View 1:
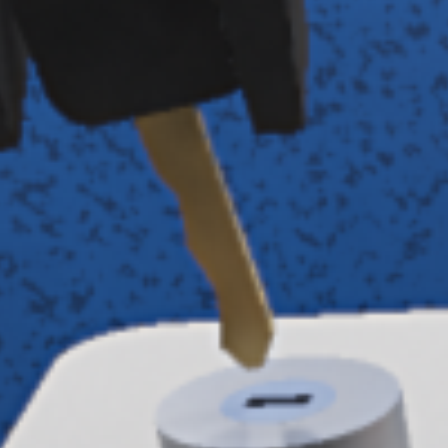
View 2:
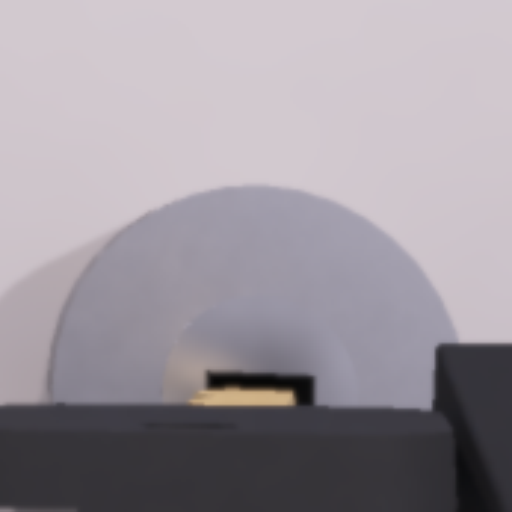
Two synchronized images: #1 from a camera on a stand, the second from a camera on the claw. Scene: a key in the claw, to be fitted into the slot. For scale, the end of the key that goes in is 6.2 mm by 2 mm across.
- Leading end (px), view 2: (243, 407)
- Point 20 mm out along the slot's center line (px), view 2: (304, 414)
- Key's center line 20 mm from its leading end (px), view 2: (224, 427)
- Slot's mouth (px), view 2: (260, 395)
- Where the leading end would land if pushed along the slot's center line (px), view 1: (263, 404)
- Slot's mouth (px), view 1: (278, 401)
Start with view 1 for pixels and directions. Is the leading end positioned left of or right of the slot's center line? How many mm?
1.6 mm left
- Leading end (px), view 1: (256, 365)
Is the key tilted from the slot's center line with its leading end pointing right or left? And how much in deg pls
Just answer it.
9° right
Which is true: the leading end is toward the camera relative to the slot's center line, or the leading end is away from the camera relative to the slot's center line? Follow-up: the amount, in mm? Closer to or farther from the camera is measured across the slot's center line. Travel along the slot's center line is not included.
0.2 mm toward
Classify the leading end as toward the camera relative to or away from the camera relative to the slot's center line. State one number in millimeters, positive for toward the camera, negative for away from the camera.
0.2
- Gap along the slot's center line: 4.3 mm
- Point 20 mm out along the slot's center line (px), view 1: (244, 217)
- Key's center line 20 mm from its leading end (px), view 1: (190, 182)
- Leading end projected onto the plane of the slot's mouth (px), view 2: (235, 403)
